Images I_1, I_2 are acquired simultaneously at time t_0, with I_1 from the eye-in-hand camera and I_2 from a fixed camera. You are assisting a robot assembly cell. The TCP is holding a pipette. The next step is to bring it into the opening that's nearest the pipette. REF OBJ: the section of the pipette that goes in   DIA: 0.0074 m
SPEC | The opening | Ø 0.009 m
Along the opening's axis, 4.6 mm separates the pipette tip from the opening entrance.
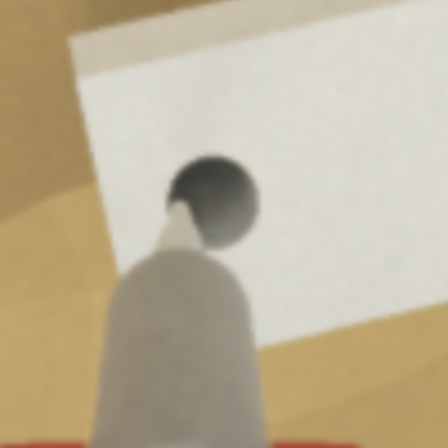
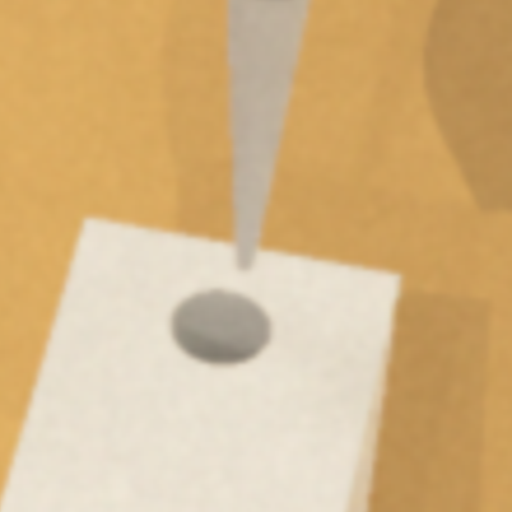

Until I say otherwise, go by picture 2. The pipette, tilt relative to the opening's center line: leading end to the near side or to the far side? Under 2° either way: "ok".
Near side
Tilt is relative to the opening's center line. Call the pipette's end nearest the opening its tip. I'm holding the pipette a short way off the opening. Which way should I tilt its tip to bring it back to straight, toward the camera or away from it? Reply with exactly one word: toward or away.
away
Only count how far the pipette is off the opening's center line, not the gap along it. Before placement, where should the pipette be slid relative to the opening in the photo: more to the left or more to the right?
It should be slid more to the left.
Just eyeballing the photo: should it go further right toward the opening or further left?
It should go further left.
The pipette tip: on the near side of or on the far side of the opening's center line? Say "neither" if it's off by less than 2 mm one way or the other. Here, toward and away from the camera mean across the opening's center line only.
Far side
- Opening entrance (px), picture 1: [213, 202]
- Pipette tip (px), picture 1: [179, 209]
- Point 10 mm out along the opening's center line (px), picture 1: [223, 225]
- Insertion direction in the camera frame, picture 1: [-0.08, 0.04, 1.00]
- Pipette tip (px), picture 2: [244, 266]
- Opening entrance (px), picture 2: [220, 327]
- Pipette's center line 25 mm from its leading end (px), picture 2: [264, 44]
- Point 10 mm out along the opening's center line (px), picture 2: [228, 249]
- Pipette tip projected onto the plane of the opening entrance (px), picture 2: [240, 301]
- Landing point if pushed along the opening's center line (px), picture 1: [175, 199]
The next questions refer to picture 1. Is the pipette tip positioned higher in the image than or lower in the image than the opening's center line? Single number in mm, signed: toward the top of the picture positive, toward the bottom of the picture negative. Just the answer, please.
0.4
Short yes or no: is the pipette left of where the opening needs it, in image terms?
Yes
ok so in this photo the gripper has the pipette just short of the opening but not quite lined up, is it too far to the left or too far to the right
too far to the left
